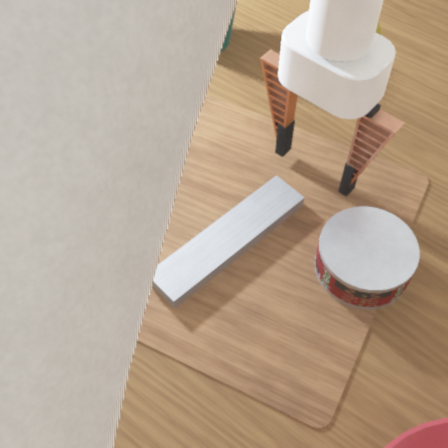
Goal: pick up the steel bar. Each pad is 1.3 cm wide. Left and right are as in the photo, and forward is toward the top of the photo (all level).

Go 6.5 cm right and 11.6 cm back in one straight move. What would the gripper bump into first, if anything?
The can
